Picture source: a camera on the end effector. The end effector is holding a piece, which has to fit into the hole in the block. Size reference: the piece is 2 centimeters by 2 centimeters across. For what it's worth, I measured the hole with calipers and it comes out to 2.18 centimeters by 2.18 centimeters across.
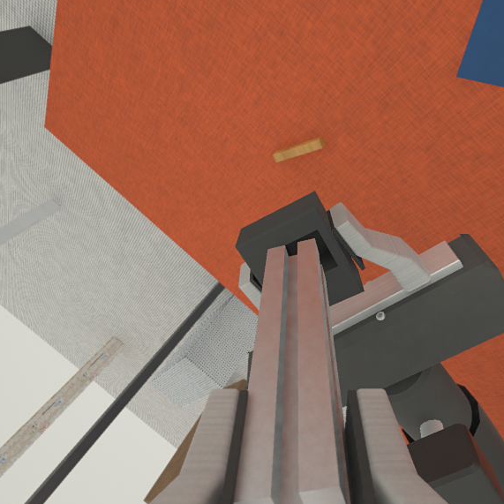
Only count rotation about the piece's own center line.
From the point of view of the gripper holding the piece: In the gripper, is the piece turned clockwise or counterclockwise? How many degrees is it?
14° counterclockwise
